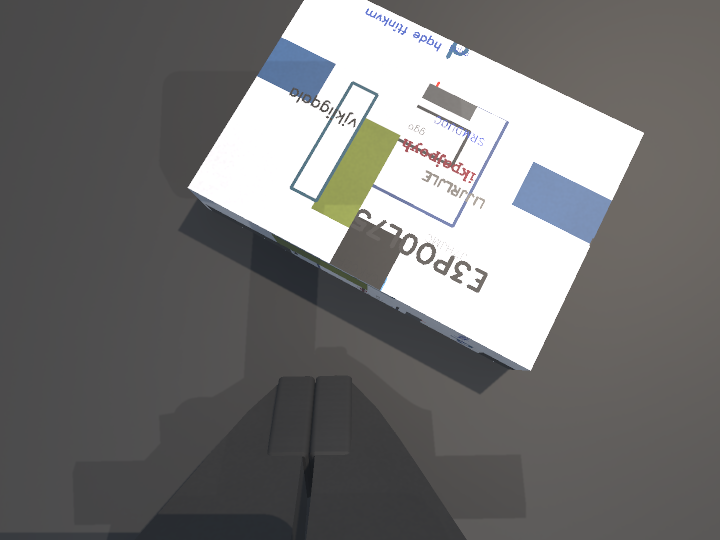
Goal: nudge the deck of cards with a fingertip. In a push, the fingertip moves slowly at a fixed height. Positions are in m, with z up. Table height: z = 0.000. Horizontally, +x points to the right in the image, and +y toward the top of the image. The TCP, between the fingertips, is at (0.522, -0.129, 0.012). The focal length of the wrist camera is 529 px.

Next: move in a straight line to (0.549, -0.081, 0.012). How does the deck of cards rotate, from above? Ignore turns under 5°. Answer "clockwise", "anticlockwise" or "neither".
anticlockwise

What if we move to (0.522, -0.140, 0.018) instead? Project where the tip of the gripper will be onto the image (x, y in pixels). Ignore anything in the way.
(313, 460)

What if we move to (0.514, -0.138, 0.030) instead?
(261, 458)
